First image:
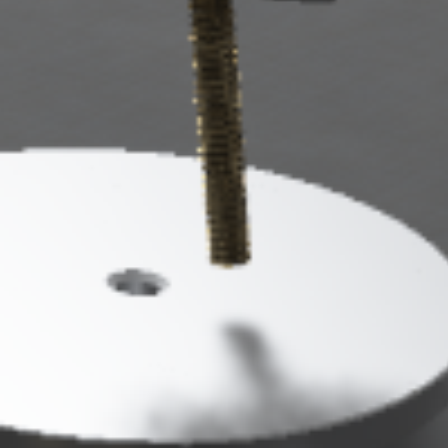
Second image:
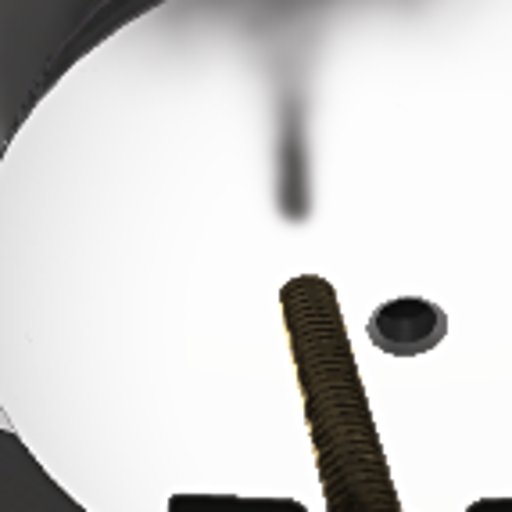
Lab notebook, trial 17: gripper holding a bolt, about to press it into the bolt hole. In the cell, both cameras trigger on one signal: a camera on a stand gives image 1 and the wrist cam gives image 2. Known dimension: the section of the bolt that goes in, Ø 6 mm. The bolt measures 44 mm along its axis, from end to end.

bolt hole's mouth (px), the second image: (407,326)
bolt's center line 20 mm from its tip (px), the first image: (219,117)
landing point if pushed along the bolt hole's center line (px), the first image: (226,311)
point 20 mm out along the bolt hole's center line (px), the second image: (424,436)
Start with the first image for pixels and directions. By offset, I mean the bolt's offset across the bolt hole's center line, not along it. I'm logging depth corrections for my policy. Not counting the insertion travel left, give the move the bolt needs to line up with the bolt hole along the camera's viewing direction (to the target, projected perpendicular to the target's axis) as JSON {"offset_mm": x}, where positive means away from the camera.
{"offset_mm": 7.5}
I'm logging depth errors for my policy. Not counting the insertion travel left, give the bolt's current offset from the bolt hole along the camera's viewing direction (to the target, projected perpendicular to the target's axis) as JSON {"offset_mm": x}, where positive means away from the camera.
{"offset_mm": -7.5}
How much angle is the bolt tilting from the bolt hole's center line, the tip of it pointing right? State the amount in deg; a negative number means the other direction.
8
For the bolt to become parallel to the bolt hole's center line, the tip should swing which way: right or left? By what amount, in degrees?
8° left
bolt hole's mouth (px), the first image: (137,282)
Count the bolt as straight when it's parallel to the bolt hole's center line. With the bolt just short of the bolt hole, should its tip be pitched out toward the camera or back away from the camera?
Back away from the camera
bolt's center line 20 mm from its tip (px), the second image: (338,418)
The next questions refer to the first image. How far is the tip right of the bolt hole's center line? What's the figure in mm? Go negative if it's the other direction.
12.1
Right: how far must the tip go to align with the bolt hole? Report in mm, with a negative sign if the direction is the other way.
-12.1
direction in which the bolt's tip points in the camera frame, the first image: [0.03, 0.88, 0.48]
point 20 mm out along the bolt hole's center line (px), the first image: (145,144)
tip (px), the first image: (230,260)
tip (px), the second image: (305,294)
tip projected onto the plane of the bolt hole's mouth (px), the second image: (305,257)
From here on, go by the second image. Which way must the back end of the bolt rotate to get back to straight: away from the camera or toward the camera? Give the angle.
Toward the camera, 4°
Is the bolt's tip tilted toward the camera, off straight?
Yes.
